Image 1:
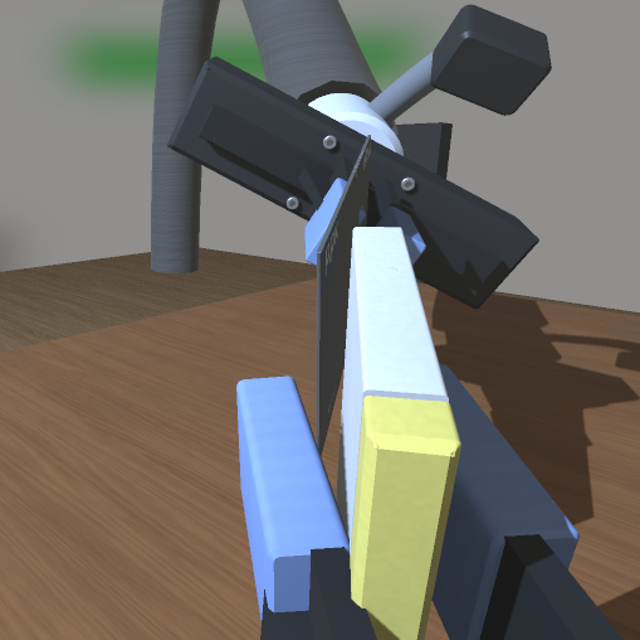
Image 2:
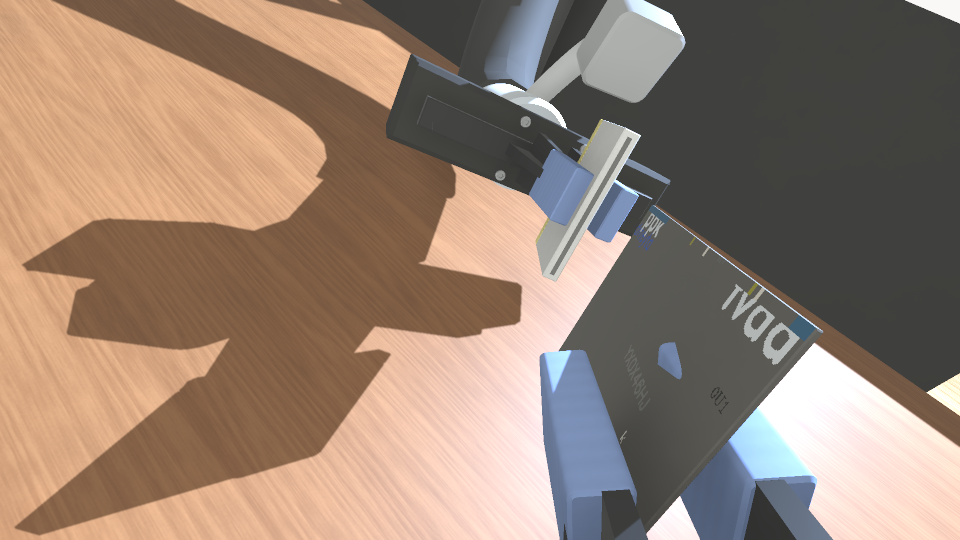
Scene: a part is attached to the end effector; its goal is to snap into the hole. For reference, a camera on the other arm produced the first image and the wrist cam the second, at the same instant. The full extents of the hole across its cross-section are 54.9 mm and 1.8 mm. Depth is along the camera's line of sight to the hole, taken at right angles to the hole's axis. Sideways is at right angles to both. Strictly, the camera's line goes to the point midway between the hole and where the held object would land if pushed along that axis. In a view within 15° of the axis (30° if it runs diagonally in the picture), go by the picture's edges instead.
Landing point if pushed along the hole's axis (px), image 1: [313, 468]
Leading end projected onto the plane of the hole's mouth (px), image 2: [586, 250]
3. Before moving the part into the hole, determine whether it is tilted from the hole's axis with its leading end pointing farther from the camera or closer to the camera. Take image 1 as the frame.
Farther
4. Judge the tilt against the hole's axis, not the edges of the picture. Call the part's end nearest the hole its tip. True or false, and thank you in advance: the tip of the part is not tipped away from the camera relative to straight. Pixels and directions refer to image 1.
False
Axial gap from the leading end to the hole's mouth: 29 mm
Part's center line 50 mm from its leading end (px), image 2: [627, 361]
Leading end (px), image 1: [318, 368]
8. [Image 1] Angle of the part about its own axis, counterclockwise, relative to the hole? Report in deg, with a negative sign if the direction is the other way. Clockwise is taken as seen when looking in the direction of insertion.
-1
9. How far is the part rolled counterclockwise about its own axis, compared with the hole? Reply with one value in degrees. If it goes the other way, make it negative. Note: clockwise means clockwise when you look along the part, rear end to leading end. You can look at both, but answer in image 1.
-1
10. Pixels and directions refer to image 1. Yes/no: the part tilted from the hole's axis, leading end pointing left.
Yes
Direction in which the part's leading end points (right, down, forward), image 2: [0.16, -0.29, 0.94]
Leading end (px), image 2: [603, 282]
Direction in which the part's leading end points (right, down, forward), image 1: [-0.39, 0.49, -0.78]
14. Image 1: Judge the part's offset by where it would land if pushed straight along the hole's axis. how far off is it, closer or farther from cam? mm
farther, 13 mm
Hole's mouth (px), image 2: [588, 210]
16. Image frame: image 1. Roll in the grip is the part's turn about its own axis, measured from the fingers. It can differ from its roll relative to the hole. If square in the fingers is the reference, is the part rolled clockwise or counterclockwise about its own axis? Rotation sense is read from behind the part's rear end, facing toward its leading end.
Clockwise
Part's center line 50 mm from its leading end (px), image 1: [350, 264]
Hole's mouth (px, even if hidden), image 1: [362, 409]
